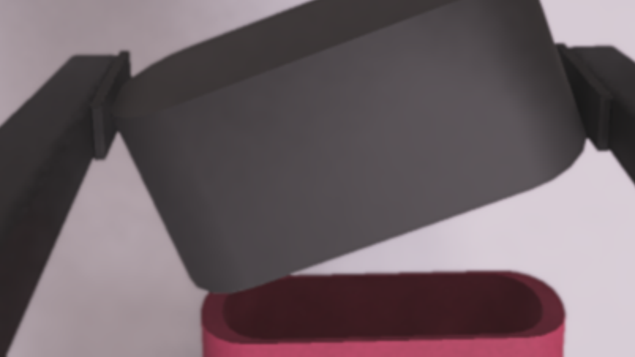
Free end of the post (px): (381, 304)
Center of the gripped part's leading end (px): (382, 197)
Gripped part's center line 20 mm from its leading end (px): (321, 49)
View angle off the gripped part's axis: 61 degrees
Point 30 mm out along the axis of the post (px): (383, 75)
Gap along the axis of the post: 14 mm
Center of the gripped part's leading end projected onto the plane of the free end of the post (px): (381, 303)
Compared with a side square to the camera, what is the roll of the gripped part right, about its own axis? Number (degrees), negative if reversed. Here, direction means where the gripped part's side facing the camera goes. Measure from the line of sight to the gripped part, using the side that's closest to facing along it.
-6
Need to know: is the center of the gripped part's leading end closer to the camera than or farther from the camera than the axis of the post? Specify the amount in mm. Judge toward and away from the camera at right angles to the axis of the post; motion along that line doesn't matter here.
0 mm
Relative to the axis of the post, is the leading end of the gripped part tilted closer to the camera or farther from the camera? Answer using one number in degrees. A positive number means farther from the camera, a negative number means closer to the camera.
3
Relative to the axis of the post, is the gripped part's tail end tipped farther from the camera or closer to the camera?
Closer
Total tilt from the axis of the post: 21 degrees
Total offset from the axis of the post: 0 mm
